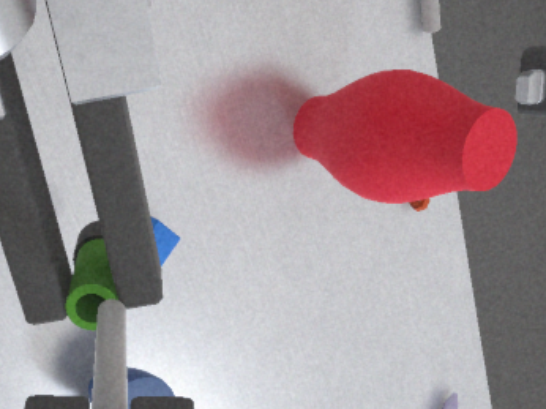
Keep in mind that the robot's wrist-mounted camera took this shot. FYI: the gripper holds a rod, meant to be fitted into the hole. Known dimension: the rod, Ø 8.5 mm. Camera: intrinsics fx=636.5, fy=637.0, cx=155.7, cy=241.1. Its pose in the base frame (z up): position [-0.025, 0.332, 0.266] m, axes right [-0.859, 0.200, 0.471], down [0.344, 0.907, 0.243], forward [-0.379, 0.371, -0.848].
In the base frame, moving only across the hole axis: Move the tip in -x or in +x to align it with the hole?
+x
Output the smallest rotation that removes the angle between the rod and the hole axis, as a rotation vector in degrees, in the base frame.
[1, 2, 0]
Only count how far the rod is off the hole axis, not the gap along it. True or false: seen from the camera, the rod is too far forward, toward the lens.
True
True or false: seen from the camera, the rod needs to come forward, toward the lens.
False
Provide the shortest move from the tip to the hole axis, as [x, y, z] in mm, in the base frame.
[5.5, -0.4, -2.9]
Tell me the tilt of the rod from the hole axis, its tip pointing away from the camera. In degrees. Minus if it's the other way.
0
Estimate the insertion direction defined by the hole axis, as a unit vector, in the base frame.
[-0.47, -0.02, -0.88]
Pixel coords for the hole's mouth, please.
(92, 308)
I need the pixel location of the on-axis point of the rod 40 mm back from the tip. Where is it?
(110, 393)
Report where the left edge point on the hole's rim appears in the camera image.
(75, 306)
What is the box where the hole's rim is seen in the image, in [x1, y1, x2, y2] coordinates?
[75, 293, 108, 322]
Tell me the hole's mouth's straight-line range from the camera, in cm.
19.4 cm
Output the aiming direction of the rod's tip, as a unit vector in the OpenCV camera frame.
[-0.05, -0.40, 0.91]
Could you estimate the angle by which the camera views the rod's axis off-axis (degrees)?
30 degrees
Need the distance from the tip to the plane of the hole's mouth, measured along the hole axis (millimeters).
3 mm
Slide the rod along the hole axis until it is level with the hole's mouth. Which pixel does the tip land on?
(112, 305)
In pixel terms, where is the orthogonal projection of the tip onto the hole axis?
(91, 312)
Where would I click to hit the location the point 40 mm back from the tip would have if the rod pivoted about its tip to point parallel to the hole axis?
(103, 392)
